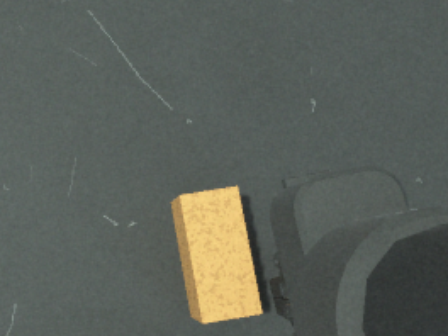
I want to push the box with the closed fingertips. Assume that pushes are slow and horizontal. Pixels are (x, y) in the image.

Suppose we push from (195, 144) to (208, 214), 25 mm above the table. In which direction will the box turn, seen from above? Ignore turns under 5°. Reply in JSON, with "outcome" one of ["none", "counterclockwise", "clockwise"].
{"outcome": "none"}
